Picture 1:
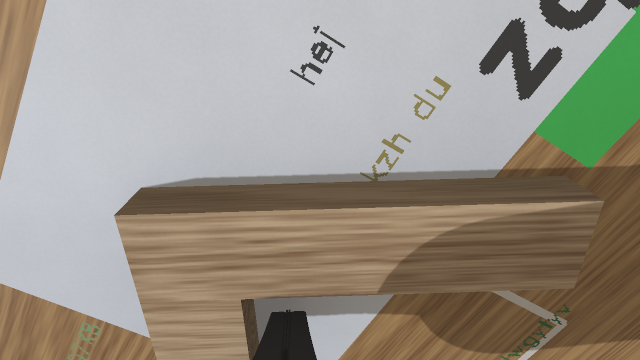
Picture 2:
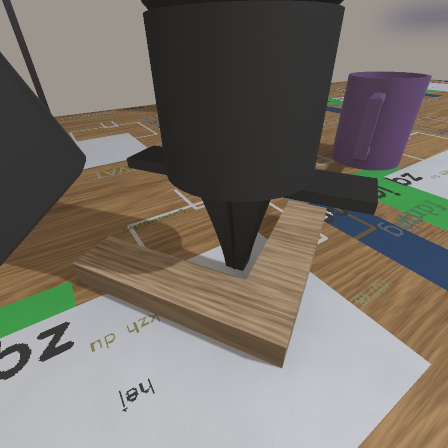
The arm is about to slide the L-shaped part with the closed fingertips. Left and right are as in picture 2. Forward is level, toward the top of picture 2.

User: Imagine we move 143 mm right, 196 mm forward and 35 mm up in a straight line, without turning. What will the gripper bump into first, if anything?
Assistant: The L-shaped part
